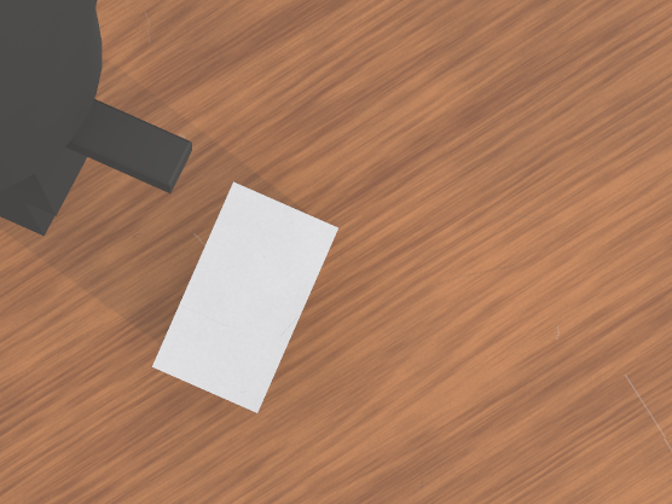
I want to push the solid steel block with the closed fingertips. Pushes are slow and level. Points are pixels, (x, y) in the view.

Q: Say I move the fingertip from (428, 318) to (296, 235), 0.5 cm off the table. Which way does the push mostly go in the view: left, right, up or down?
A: left

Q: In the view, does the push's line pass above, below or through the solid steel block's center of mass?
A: Above it

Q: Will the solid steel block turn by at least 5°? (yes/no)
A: yes
